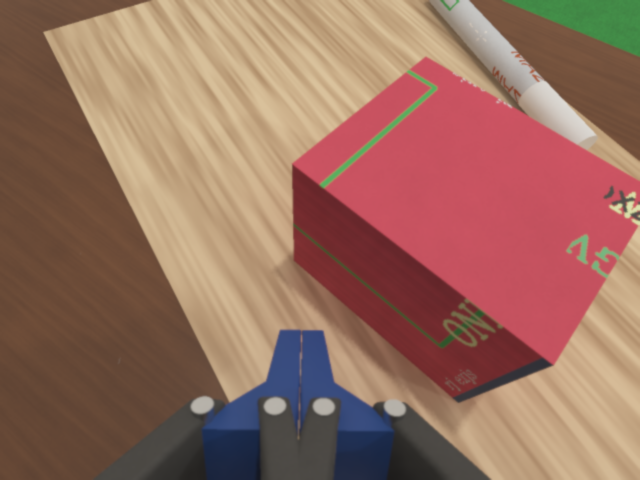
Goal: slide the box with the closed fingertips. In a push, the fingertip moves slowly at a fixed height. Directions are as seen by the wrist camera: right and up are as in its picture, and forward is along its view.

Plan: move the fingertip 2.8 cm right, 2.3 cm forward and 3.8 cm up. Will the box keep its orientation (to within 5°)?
No.
